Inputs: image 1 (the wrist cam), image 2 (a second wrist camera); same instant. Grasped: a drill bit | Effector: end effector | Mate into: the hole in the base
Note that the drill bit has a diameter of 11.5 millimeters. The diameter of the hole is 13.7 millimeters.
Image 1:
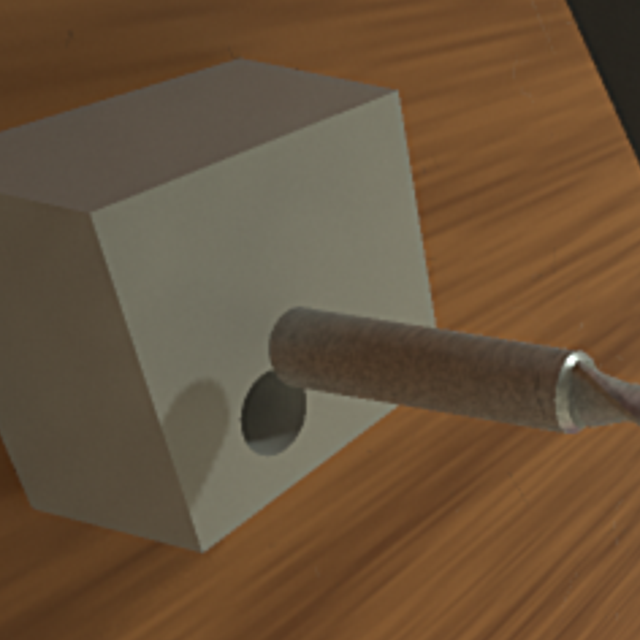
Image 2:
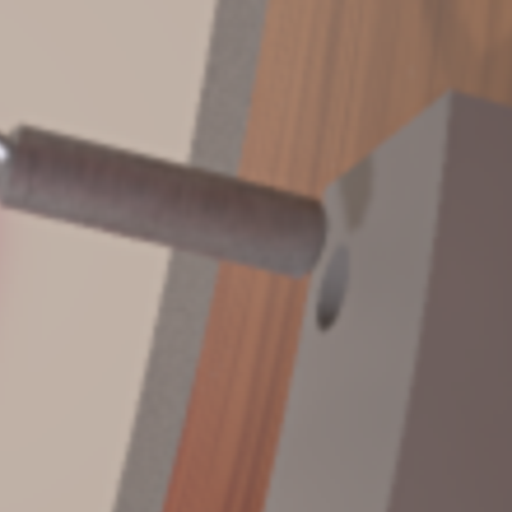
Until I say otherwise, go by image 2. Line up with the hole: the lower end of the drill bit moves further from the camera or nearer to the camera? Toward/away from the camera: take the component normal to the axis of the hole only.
Further

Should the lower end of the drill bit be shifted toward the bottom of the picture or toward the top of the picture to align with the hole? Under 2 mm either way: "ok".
Down

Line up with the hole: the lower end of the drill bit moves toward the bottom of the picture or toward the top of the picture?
Down

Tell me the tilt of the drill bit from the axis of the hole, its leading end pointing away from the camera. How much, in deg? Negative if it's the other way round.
+3.8

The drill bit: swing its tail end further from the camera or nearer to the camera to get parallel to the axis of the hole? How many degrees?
Further, 3.8°
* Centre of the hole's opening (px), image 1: (274, 412)
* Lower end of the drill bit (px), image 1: (292, 346)
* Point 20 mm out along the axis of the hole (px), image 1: (394, 441)
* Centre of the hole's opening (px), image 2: (332, 287)
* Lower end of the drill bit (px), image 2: (314, 240)
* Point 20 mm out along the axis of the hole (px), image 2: (209, 257)
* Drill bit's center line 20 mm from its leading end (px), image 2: (179, 206)
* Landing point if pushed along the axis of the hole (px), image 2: (369, 254)
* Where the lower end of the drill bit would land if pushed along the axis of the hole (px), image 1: (239, 333)
